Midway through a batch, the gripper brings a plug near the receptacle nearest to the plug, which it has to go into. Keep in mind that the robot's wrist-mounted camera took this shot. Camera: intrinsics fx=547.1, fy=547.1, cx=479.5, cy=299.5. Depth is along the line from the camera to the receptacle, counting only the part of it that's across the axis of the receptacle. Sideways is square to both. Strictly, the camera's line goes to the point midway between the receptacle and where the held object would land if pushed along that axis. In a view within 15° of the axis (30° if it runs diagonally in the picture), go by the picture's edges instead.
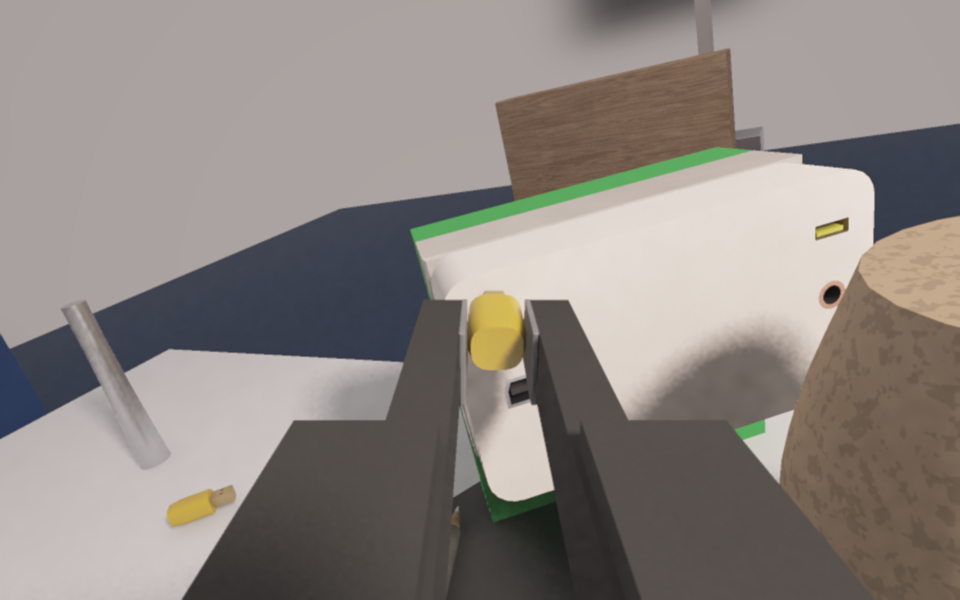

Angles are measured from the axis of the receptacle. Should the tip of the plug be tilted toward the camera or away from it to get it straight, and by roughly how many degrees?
Toward the camera, 6°

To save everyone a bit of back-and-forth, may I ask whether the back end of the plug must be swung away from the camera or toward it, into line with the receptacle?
Away

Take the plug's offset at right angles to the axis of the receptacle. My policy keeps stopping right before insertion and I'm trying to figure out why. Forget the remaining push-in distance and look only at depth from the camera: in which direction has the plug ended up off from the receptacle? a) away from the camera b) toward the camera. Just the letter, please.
b

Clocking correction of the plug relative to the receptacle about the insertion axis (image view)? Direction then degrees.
CCW 13 deg

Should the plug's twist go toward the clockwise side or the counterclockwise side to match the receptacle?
counterclockwise

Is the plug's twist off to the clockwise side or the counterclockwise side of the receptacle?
clockwise

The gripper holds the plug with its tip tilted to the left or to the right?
The tip is tilted to the right.

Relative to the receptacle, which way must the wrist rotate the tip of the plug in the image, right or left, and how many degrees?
Left, 9 degrees

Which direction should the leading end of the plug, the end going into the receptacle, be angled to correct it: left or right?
left
